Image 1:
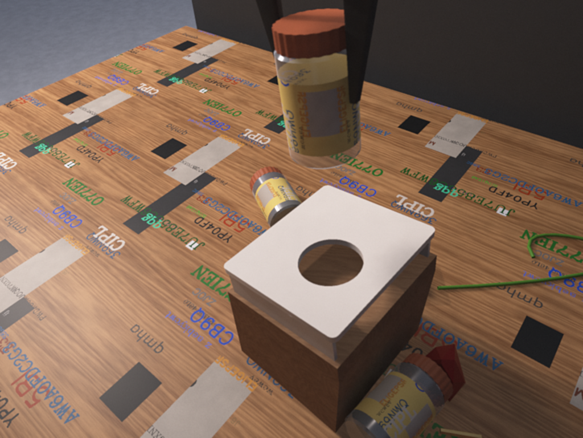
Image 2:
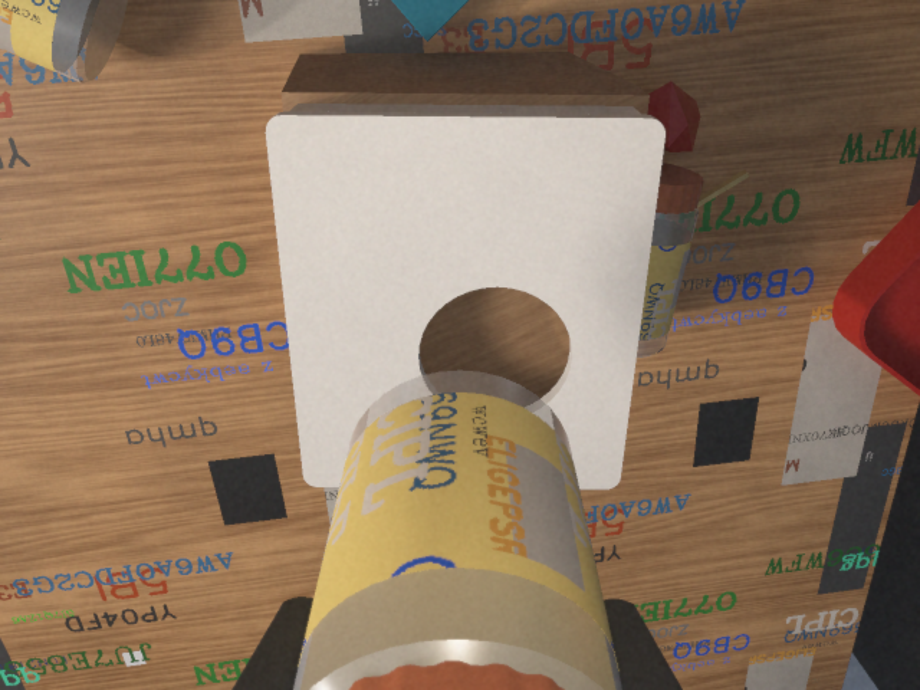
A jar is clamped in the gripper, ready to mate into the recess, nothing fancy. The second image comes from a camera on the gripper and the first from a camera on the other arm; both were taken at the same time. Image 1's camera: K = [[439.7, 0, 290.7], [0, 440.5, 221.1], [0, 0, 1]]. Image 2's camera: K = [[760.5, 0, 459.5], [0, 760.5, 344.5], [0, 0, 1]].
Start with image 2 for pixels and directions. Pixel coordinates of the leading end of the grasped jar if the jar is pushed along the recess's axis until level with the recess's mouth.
(460, 303)
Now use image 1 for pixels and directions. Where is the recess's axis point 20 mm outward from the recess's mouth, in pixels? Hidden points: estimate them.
(328, 241)
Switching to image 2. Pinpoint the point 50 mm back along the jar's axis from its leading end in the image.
(458, 660)
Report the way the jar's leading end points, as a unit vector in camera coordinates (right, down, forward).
[0.00, -0.46, 0.89]
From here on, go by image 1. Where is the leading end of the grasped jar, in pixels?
(325, 151)
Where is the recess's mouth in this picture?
(330, 261)
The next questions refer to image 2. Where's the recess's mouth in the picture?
(495, 357)
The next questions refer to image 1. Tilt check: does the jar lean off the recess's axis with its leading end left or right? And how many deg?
0°
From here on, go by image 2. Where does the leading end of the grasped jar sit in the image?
(459, 462)
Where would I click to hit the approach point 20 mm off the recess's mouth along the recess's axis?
(497, 390)
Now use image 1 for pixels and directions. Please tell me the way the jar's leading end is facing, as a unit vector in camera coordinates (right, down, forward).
[0.14, 0.76, 0.63]
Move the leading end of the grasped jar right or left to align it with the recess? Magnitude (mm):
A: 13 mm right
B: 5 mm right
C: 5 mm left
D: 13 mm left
C
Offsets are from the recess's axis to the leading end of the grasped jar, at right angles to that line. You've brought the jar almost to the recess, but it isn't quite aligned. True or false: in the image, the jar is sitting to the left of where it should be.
False
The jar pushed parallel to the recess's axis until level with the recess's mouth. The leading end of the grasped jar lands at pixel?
(334, 241)
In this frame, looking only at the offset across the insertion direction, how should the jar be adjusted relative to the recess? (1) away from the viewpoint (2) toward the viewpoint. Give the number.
2
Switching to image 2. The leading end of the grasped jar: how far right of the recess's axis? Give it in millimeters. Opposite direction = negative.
-10
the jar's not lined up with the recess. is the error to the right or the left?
to the left
